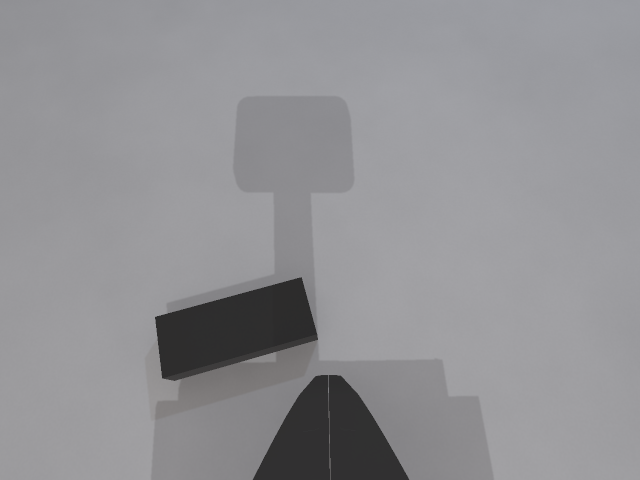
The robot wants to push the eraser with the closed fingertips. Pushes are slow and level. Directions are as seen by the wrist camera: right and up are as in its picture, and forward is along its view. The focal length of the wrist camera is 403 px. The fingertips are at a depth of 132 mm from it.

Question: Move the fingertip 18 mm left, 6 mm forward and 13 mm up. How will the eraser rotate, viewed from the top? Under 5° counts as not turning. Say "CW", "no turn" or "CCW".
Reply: CCW
